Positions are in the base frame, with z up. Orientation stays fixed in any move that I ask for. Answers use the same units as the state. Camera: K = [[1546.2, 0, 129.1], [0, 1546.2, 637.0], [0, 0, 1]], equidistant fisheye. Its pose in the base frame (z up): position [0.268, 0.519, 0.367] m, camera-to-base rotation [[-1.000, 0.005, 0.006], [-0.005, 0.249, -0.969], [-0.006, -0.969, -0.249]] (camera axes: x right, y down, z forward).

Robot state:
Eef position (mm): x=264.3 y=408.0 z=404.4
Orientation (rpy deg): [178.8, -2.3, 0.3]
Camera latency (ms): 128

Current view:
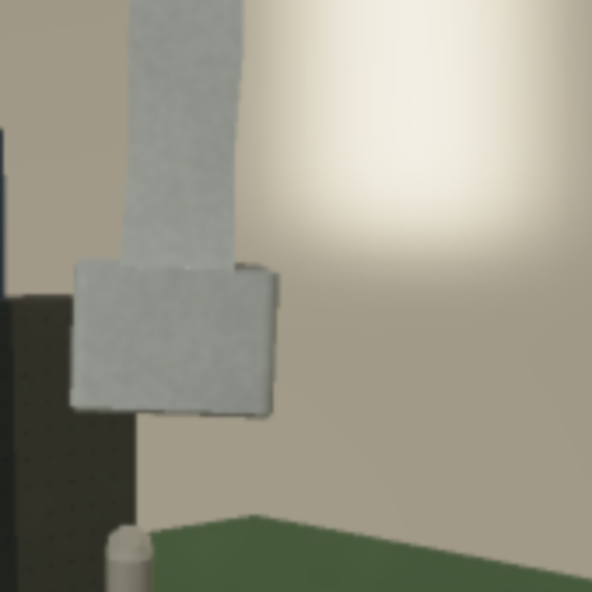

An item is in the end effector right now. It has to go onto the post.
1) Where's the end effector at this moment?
x=264.3 y=408.0 z=404.4
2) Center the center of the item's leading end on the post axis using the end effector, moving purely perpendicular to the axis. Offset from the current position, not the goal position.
x=2.8 y=2.6 z=-0.1
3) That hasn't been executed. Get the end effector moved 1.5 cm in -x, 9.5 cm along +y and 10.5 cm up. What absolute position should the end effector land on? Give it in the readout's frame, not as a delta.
x=249.3 y=503.0 z=509.4
